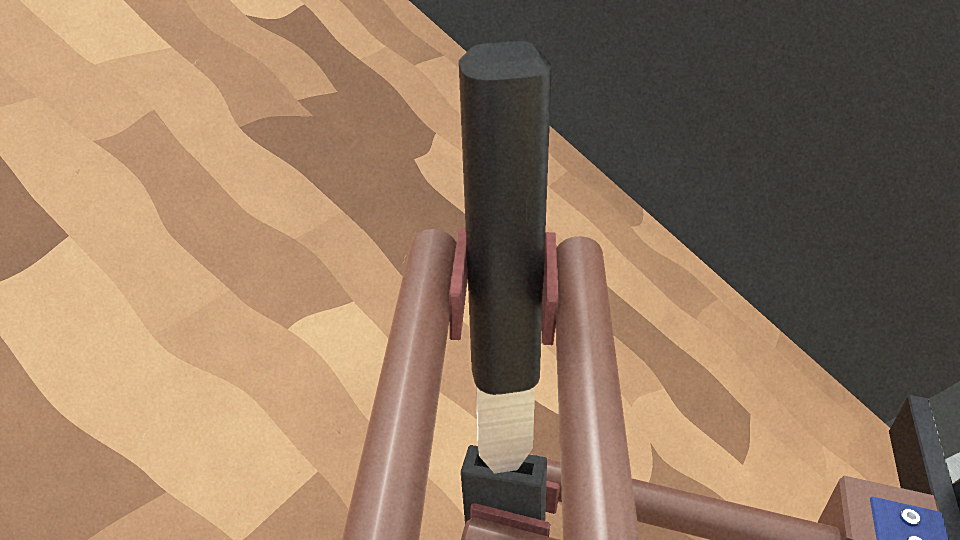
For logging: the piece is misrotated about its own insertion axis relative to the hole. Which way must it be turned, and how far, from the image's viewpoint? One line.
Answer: clockwise 23 degrees
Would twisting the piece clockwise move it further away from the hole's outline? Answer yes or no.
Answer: No
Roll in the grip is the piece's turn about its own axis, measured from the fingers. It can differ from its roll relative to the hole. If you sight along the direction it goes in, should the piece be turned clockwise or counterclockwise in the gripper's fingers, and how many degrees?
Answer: Clockwise, 13 degrees
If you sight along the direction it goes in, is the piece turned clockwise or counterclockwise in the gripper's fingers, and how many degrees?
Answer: Counterclockwise, 13 degrees
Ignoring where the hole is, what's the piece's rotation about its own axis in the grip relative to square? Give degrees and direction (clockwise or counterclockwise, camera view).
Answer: 13° counterclockwise
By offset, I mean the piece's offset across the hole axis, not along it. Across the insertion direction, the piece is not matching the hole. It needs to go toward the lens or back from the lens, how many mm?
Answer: Back from the lens, 4 mm.
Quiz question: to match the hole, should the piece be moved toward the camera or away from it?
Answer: Away from it
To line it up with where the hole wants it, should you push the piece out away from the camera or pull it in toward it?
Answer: Push out
